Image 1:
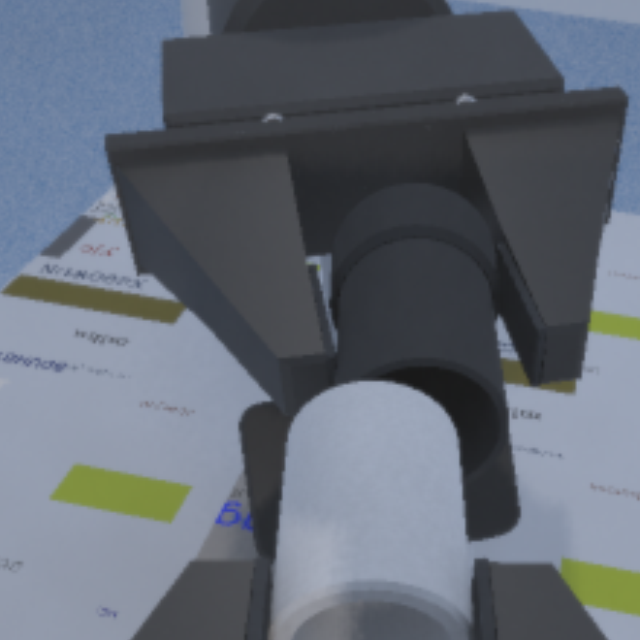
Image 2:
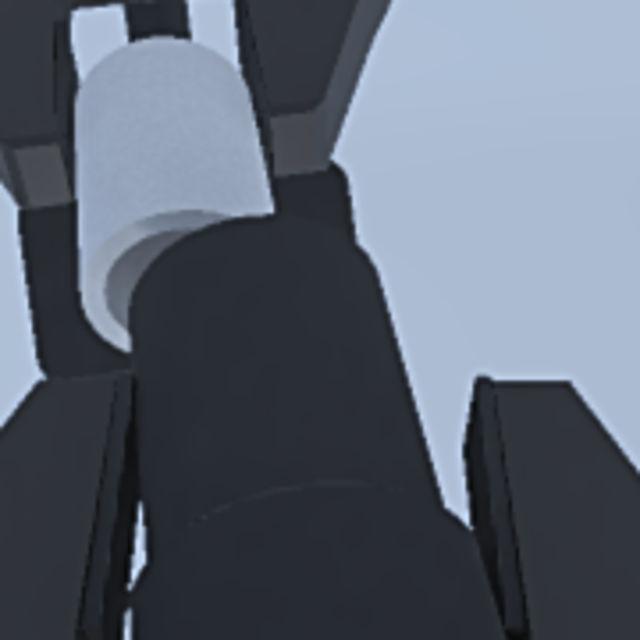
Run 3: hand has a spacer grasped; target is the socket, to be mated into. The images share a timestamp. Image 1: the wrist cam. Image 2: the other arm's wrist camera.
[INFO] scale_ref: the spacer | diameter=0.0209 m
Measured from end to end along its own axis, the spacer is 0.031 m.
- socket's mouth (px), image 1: (421, 431)
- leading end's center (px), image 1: (373, 450)
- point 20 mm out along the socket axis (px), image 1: (426, 540)
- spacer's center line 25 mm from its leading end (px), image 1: (371, 609)
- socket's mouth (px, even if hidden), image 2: (257, 314)
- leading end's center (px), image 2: (185, 290)
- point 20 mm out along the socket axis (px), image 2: (232, 178)
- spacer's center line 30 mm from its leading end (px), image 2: (164, 116)
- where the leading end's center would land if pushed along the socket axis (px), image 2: (194, 362)
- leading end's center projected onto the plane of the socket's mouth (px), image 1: (373, 398)
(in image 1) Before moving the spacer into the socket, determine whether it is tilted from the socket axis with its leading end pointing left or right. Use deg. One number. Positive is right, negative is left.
0
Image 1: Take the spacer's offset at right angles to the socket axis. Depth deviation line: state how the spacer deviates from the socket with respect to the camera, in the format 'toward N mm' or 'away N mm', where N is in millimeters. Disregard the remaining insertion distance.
toward 5.6 mm
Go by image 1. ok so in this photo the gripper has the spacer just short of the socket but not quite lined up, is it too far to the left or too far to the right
too far to the left
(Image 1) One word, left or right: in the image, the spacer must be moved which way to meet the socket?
right
